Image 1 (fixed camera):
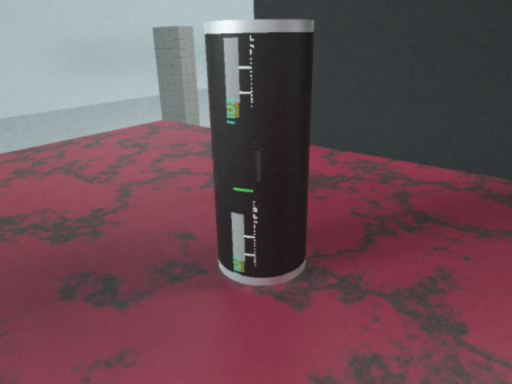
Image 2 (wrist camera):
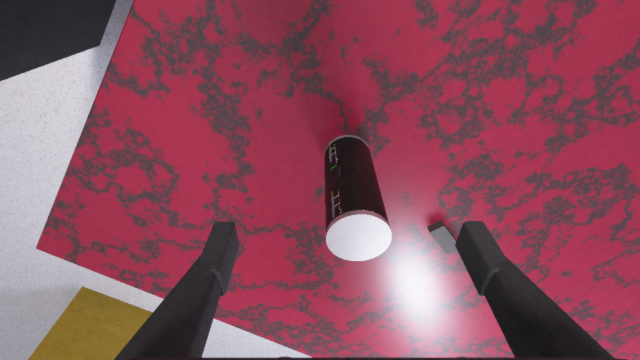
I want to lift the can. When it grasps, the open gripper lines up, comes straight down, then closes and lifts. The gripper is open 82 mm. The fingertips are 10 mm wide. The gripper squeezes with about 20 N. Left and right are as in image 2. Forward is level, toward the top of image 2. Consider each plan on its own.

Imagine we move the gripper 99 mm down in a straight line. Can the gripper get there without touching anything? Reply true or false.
true

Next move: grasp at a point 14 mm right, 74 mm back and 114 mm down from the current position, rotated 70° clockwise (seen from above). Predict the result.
A finger hits the can on the way in.

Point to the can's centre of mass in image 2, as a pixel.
[351, 189]
